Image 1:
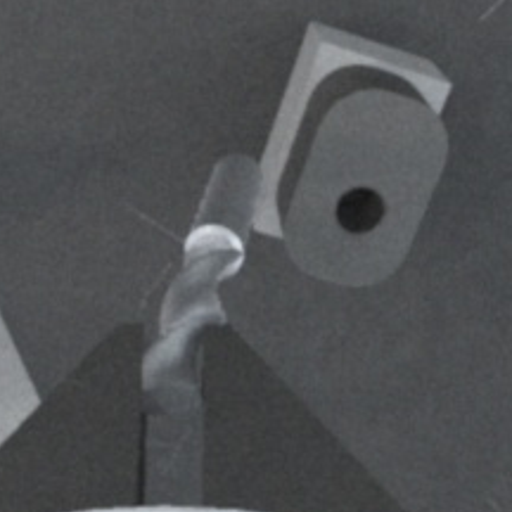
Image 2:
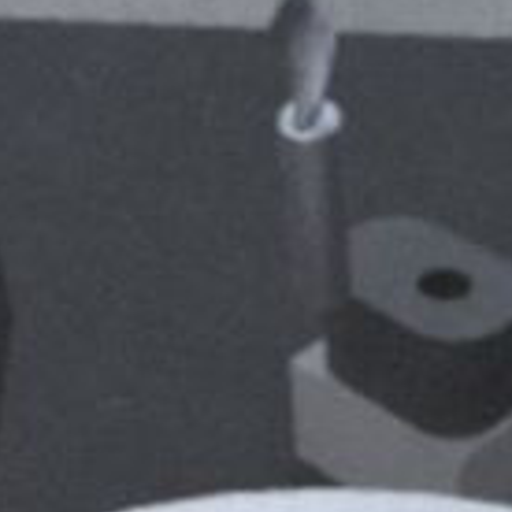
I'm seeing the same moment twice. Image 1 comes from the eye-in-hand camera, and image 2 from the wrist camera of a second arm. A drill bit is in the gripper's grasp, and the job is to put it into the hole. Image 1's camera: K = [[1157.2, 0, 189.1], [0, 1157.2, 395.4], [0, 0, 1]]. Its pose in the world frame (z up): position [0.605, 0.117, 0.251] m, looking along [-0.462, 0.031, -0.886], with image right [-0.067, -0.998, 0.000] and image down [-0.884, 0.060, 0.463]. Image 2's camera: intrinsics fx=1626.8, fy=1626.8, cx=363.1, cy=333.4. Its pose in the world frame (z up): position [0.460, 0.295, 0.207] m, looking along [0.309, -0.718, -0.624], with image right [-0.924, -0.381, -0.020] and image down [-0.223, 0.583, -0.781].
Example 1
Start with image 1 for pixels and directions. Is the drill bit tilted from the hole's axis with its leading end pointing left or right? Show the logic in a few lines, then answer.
Leading end at (238, 176)
50 mm back along its center line: (200, 294)
If it were straight, that would be at (251, 284)
The difference has a component of 52.8 px left
At about 7.29 px/mm, that's 52.8 / 7.29 = 7.2 mm
Its back end leans asin(7.2 / 50) = 8° that way, so its leading end points right
Final answer: Right
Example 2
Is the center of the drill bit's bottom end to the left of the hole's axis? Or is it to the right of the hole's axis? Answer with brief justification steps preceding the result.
Leading end at (238, 176), hole at (360, 212)
Gap along the axis ≈ 10.5 mm
Pushed straight in, it lands at (236, 159)
Its miss has a component of 105.7 px left
Scale that way ≈ 5.47 px/mm
Offset = 105.7 / 5.47 = 19.3 mm
Final answer: Left
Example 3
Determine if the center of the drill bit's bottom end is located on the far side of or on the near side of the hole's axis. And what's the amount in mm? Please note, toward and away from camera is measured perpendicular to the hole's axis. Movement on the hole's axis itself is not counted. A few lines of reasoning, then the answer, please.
Image 1: leading end at (238, 176), hole at (360, 212)
Image 2: leading end at (325, 294), hole at (445, 282)
Let g be the gap along the axis, d the offset away from image 1's camera, and s the offset to the right in image 1
s ≈ -19.3 mm
In image 1 it looks -14.0 mm out along the axis: 0.35 g + 0.93 d + 0.12 s = -14.0
In image 2 it looks -2.1 mm out along the axis: 0.8 g - 0.06 d + 0.6 s = -2.1
Solving: g = 10.6 mm, d = -16.6 mm
Final answer: Near side, 16.6 mm
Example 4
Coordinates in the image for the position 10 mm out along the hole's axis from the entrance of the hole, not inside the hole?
(367, 230)
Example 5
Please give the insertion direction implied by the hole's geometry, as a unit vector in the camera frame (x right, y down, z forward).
[0.00, -0.46, 0.89]
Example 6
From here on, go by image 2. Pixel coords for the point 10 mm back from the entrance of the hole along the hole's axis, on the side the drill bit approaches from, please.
(445, 233)
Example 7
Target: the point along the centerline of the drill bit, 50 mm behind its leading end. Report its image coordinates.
(300, 30)
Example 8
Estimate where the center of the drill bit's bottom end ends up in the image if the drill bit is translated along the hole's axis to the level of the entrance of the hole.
(328, 346)
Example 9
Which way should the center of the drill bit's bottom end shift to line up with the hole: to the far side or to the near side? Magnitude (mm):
Far side, 16.6 mm
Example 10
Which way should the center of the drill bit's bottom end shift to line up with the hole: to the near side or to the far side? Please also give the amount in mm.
Far side, 16.6 mm
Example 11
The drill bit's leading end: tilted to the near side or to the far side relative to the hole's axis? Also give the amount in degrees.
Far side, 8°
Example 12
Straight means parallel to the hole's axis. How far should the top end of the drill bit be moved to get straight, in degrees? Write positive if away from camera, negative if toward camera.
+8°
